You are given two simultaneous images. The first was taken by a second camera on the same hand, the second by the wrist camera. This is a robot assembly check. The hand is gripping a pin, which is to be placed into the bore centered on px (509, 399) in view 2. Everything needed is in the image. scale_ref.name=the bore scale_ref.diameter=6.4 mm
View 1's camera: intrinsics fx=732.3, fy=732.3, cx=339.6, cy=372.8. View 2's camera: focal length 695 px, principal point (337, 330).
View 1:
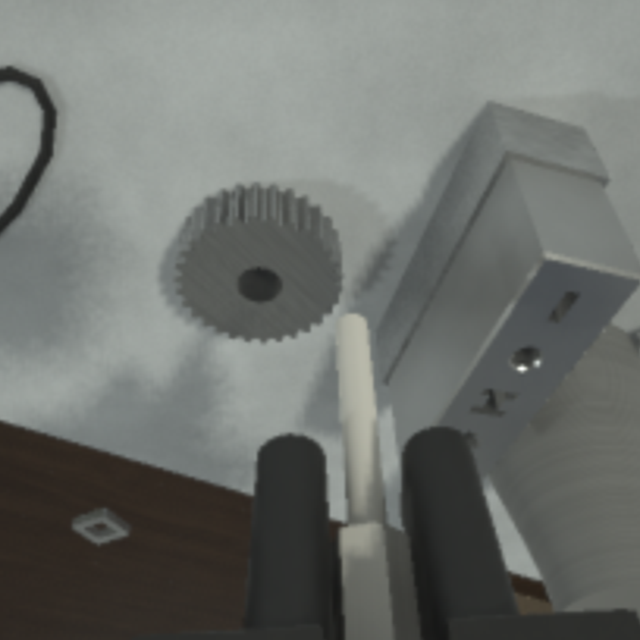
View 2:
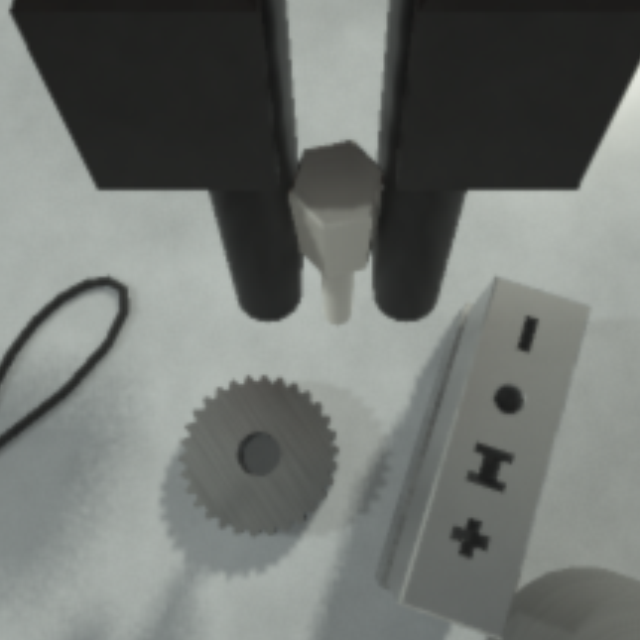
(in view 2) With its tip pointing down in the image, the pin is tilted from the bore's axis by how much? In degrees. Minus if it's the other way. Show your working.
Tip at (337, 311)
50 mm back along its center line: (337, 231)
If it were straight, that would be at (337, 231)
The difference has a component of 0.0 px up in the image
At about 6.39 px/mm, that's 0.0 / 6.39 = 0.0 mm
Its tail end leans asin(0.0 / 50) = 0° that way
Answer: 0
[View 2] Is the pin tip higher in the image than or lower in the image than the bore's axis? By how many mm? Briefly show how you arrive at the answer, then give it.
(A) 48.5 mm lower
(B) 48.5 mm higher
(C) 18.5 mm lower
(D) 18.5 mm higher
Tip at (337, 311), bore at (509, 399)
Gap along the axis ≈ 6.1 mm
Pushed straight in, it lands at (337, 318)
Its miss has a component of 81.3 px up in the image
Scale that way ≈ 4.4 px/mm
Offset = 81.3 / 4.4 = 18.5 mm
Answer: D
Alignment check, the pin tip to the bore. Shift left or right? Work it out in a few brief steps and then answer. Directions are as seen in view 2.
Tip at (337, 311), bore at (509, 399)
Gap along the axis ≈ 6.1 mm
Pushed straight in, it lands at (337, 318)
Its miss has a component of 169.7 px left
Scale that way ≈ 4.46 px/mm
Offset = 169.7 / 4.46 = 38.0 mm
Answer: Right
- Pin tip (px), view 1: (351, 325)
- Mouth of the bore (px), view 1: (526, 358)
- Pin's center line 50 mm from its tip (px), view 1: (371, 567)
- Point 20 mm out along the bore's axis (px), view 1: (548, 432)
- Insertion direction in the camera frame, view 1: [-0.05, -0.74, 0.67]
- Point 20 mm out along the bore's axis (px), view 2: (534, 387)
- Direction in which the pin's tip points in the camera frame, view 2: [0.00, 0.21, 0.98]
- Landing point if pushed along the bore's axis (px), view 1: (349, 303)
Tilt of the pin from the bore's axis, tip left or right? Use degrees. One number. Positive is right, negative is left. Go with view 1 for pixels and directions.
0
